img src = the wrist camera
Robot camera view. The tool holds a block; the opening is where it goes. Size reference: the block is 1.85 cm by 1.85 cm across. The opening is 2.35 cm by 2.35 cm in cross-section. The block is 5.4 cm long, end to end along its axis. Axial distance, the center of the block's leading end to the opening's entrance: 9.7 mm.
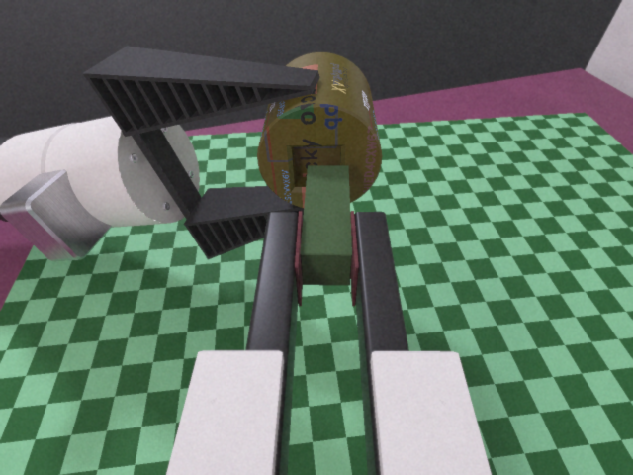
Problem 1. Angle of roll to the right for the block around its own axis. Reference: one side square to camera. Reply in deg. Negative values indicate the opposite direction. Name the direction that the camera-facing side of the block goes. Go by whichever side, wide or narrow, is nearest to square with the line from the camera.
-1
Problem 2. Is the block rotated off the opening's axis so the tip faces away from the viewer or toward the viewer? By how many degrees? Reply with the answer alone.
toward, 1 degree
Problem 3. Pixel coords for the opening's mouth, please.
[316, 170]
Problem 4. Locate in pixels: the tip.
[328, 181]
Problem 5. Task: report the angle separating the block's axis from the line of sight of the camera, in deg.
38 degrees
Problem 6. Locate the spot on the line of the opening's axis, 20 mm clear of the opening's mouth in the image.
[315, 195]
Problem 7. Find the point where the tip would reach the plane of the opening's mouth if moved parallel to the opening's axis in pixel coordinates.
[328, 169]
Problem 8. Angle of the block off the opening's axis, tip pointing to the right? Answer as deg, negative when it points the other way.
1
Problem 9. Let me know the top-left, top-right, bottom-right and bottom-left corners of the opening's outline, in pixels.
[291, 149], [341, 148], [340, 188], [294, 189]
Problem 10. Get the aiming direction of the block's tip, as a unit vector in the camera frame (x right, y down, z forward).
[0.03, -0.72, 0.69]
